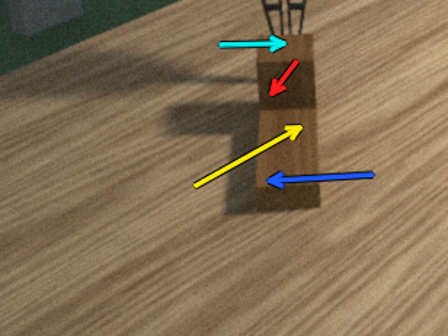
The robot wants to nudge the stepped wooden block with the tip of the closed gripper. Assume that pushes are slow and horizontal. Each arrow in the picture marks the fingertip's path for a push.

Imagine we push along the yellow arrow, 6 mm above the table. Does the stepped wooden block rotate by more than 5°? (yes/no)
yes
